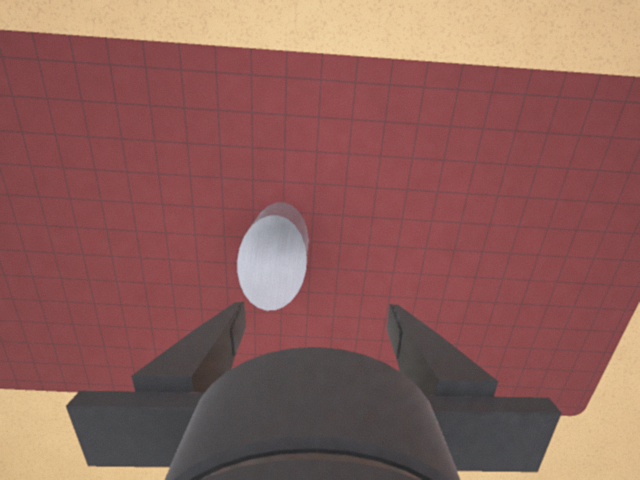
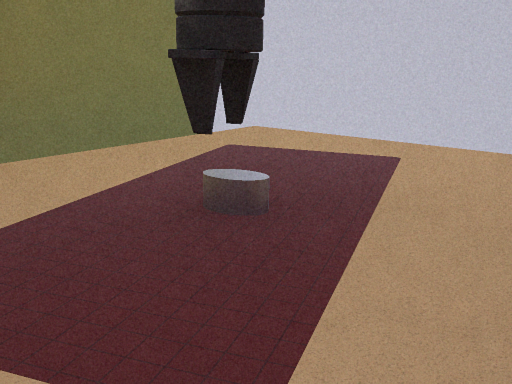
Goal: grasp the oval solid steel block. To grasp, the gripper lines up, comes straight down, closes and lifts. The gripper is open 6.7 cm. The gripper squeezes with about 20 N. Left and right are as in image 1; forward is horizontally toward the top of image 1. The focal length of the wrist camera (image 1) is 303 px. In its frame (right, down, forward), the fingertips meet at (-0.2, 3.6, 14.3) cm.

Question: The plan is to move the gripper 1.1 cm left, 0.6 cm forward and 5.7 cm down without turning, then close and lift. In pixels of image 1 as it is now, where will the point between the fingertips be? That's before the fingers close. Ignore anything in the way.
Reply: (300, 255)

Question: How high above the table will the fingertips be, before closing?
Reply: 1.8 cm

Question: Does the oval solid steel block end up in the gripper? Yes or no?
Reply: No
